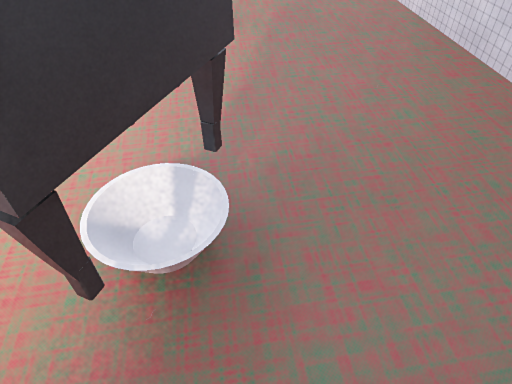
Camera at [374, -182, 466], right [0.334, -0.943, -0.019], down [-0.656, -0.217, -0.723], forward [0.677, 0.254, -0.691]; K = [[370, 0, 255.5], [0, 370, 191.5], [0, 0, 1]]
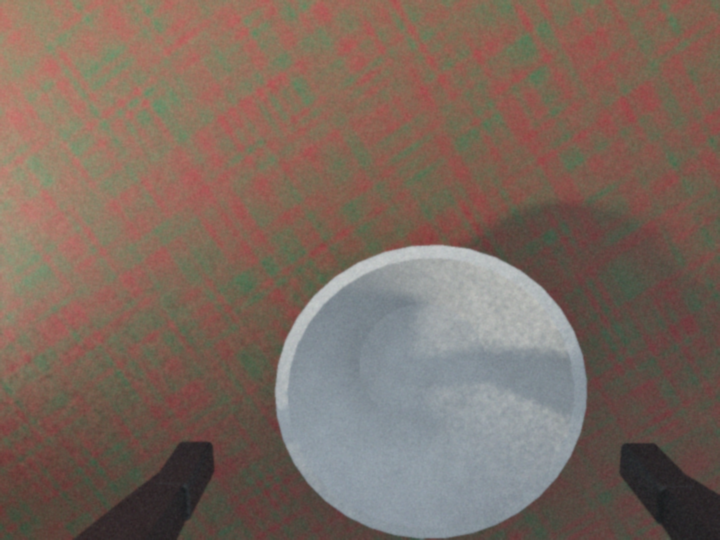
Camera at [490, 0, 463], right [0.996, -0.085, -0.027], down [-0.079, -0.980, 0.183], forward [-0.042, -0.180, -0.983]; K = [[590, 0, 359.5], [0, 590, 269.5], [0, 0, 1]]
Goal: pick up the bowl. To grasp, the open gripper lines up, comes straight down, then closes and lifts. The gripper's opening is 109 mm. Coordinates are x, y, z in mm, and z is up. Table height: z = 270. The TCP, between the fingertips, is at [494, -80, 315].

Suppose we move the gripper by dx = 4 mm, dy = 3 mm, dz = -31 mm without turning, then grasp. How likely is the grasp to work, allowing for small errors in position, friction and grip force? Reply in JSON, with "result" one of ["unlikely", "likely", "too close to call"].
{"result": "likely"}

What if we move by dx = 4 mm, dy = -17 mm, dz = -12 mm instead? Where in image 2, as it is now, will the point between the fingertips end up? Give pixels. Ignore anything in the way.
[429, 491]
